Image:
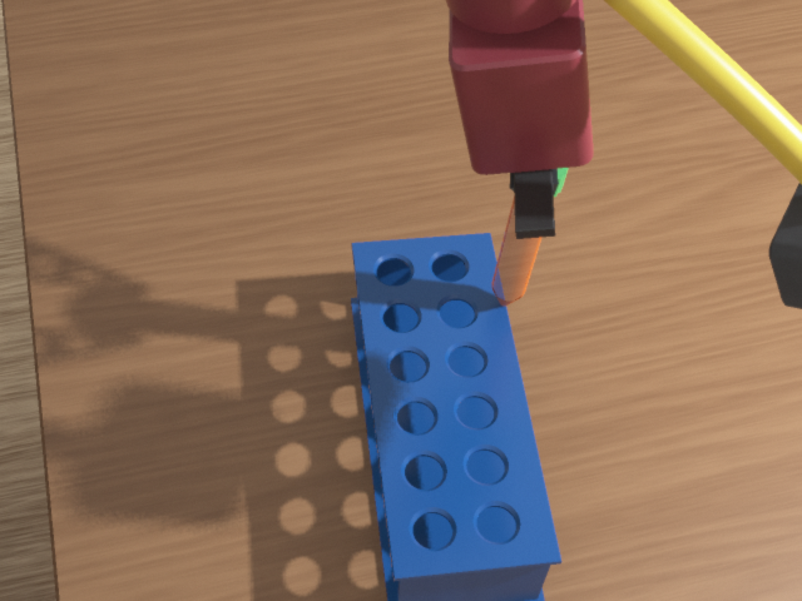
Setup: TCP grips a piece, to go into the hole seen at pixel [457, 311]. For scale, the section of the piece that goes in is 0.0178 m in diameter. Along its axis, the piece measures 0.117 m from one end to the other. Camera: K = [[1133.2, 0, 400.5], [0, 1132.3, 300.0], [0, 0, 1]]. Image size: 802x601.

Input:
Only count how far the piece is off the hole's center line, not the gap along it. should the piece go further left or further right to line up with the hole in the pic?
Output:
further left

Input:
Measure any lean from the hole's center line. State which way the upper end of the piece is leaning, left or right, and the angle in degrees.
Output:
Right, 2.2 degrees

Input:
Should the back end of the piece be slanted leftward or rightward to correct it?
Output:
It should be slanted leftward.

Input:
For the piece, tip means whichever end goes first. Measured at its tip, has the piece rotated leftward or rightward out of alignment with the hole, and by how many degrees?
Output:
Leftward, 2.2°

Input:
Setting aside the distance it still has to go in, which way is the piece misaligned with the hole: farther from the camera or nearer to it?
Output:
Farther

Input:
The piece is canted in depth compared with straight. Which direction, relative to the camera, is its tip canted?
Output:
Away from the camera

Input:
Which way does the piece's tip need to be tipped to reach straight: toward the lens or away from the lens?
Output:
Toward the lens, by 3.1°.
